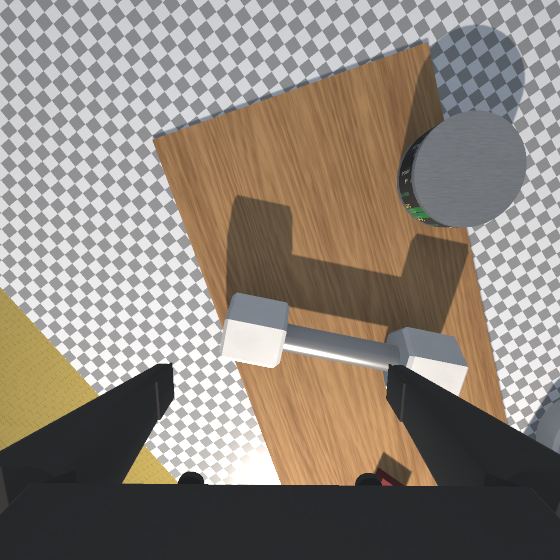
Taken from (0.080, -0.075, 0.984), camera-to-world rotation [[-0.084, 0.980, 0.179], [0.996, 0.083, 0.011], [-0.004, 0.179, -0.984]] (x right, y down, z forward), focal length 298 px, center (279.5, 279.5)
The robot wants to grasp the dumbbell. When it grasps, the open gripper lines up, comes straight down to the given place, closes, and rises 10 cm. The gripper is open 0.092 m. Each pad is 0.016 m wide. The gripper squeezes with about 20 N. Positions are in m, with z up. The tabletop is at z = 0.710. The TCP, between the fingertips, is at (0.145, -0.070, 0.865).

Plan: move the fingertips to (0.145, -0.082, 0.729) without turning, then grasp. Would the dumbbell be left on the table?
Yes

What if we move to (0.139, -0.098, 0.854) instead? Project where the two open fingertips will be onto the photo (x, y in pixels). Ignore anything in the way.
(122, 350) and (320, 352)

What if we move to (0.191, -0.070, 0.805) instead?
(204, 397) and (344, 398)

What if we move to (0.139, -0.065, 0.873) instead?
(180, 375) and (408, 377)

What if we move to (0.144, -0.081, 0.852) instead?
(160, 362) and (355, 363)

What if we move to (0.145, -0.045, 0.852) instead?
(236, 370) and (429, 371)

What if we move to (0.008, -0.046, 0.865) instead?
(251, 23) and (514, 24)

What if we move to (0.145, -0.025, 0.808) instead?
(279, 339) and (427, 340)
